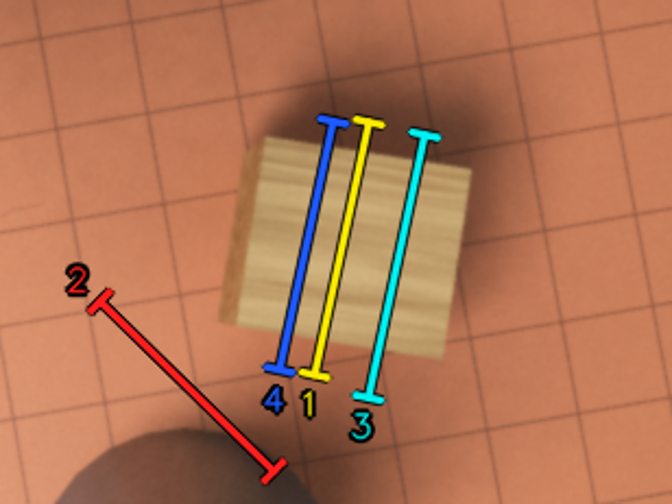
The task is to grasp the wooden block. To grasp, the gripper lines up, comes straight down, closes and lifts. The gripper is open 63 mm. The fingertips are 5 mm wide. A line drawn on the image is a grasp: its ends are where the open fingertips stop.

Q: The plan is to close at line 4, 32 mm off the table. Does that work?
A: Yes.
